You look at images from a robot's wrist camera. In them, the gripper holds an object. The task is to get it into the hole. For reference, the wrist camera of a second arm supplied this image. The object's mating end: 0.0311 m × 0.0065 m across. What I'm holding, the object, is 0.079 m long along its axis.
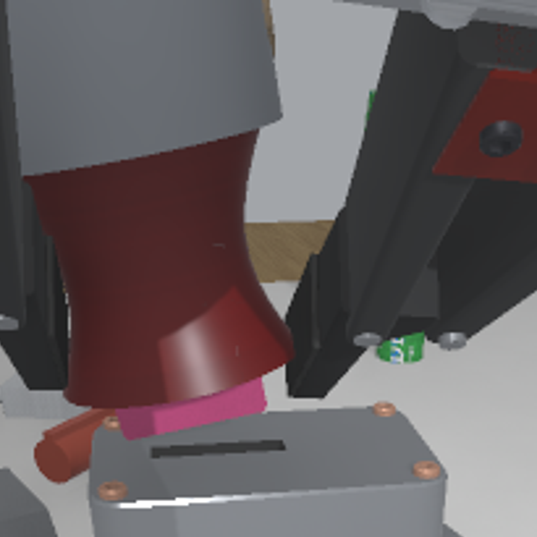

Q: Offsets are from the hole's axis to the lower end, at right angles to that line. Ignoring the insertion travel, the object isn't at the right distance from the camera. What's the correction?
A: Move it farther from the camera.
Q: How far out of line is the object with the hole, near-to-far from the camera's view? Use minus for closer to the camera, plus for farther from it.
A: -11.2 mm
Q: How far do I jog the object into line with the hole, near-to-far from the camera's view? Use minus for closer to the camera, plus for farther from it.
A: +11.2 mm
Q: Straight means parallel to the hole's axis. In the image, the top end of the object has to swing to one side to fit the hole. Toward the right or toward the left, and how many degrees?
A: Toward the right, 9°
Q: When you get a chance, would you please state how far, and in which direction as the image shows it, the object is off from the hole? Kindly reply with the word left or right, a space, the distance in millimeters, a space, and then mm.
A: left 4.5 mm
